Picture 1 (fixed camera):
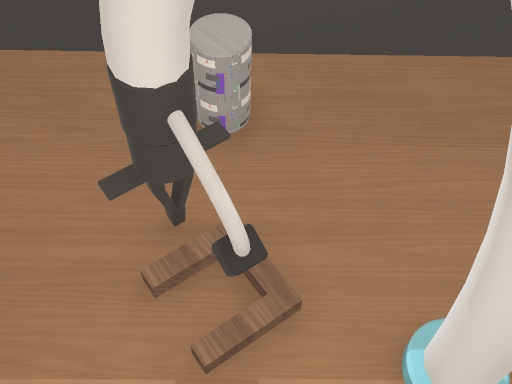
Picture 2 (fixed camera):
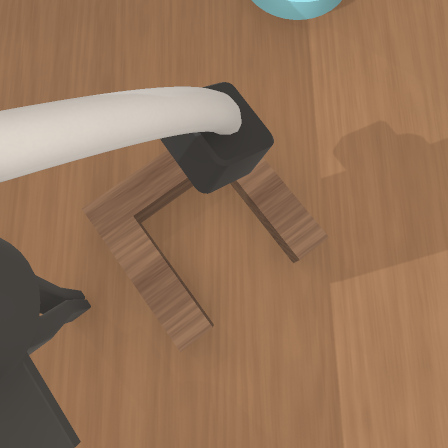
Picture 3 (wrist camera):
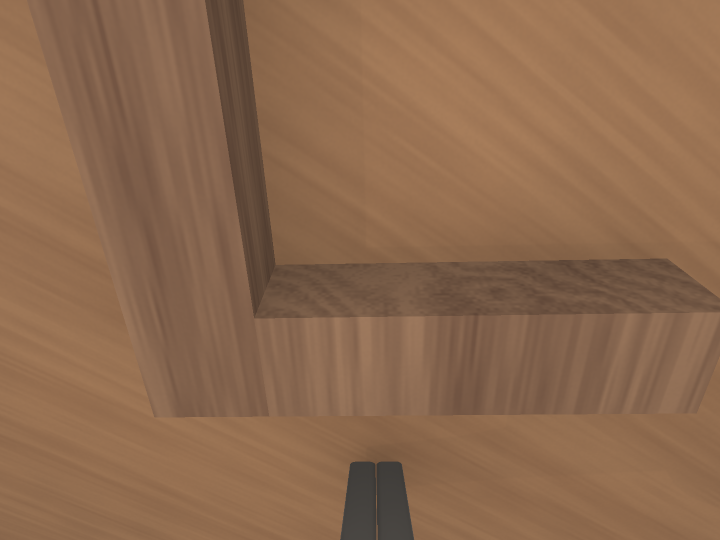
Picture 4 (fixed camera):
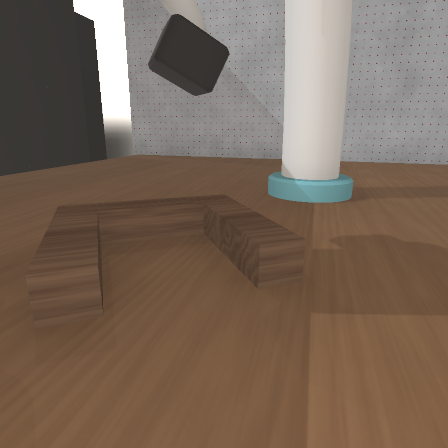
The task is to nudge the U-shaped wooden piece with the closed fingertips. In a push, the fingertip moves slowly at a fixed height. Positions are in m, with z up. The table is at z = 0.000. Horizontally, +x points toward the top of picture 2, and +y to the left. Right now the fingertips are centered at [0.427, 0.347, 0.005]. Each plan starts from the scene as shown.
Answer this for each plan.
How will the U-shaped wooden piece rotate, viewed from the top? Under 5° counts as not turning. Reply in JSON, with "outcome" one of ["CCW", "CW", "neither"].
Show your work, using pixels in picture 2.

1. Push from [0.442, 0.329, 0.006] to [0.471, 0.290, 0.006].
Center of mass: [196, 214]
Path: [104, 282] to [165, 238]
The line of the push goes through the center of mass.
That leaves almost no lever to turn it.
Answer: {"outcome": "neither"}

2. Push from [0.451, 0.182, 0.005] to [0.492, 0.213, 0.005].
Center of mass: [196, 214]
Path: [327, 269] to [278, 209]
Looking along the push, its line passes 0.048 m right of the center of mass.
Pushing on the right turns it counterclockwise.
Answer: {"outcome": "CCW"}
